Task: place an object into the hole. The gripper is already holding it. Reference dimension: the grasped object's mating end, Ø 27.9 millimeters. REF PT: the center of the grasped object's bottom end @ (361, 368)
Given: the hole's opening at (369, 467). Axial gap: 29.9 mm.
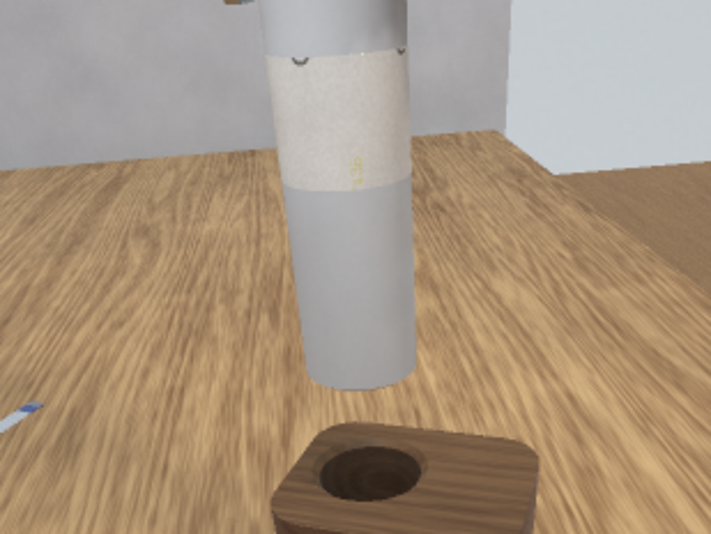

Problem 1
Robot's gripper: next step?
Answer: It's lined up and straight, so slide it straight in.
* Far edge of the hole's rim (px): (367, 440)
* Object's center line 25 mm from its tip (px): (353, 268)
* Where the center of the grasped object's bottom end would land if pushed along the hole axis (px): (369, 467)
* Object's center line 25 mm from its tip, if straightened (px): (353, 268)
